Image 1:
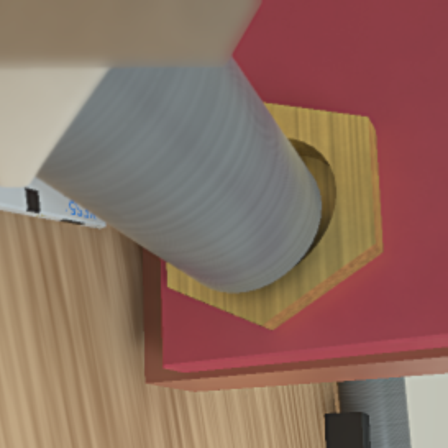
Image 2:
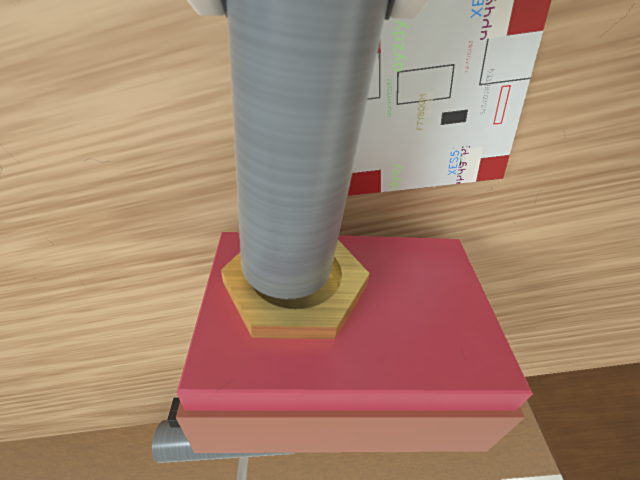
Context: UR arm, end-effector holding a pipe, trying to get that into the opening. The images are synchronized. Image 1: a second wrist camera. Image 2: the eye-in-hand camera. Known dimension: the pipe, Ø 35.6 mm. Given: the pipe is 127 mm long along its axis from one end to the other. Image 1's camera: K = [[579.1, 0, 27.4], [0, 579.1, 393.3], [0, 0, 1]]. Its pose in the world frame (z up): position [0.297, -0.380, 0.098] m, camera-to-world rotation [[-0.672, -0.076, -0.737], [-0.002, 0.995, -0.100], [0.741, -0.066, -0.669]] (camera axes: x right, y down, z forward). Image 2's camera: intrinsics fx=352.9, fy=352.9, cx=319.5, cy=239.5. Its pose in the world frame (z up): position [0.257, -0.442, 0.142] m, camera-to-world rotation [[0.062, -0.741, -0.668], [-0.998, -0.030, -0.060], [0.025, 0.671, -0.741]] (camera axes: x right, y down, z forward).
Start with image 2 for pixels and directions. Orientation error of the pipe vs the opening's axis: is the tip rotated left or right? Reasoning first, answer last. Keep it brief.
Tip at (287, 262)
50 mm back along its center line: (295, 149)
If it were straight, that would be at (287, 146)
The difference has a component of 8.8 px right
At about 3.35 px/mm, that's 8.8 / 3.35 = 2.6 mm
Its tail end leans asin(2.6 / 50) = 3° that way, so its tip points left
Answer: left
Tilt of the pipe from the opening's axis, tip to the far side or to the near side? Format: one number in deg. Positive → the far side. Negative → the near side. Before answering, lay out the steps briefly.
If it were straight, the pipe would be seen about 44° from end-on
It's seen about 42° from end-on
Its tail end leans 44 - 42 = 2° to the near side, so its tip points to the far side
Answer: 2
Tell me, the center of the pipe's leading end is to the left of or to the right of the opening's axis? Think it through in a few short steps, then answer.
Tip at (287, 262), opening at (296, 271)
Gap along the axis ≈ 3.1 mm
Pushed straight in, it lands at (287, 267)
Its miss has a component of 9.0 px left
Scale that way ≈ 2.51 px/mm
Offset = 9.0 / 2.51 = 3.6 mm
Answer: left
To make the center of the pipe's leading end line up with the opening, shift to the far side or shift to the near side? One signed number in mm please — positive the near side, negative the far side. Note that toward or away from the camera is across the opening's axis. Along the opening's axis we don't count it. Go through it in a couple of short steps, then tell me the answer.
Image 2: tip at (287, 262), opening at (296, 271)
Image 1: tip at (244, 223), opening at (257, 211)
Let g be the gap along the axis, d the offset away from image 2's camera, and s the offset to the right in image 2
s ≈ -3.6 mm
In image 2 it looks 3.7 mm out along the axis: 0.68 g + 0.73 d + 0.01 s = 3.7
In image 1 it looks 4.0 mm across the axis (down is positive): 0.78 d - 0.63 s = 4.0
Solving: g = 3.1 mm, d = 2.2 mm
Answer: 2.2
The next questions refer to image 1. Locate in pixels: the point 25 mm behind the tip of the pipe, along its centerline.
(202, 183)
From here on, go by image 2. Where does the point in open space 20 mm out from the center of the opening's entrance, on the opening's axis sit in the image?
(297, 233)
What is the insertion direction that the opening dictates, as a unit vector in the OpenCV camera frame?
[-0.06, 0.74, 0.67]
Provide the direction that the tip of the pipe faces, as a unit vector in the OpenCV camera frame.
[-0.12, 0.72, 0.69]
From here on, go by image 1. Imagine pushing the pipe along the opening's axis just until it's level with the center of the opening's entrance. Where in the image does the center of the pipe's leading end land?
(249, 227)
